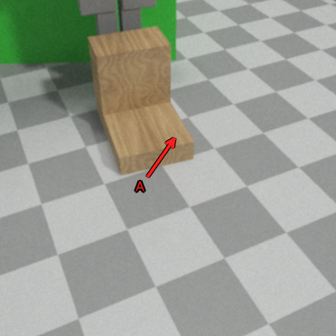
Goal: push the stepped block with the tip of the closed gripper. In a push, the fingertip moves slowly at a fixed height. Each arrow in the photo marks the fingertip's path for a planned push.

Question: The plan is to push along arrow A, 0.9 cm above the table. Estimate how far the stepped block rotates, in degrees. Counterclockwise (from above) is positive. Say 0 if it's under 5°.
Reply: 13
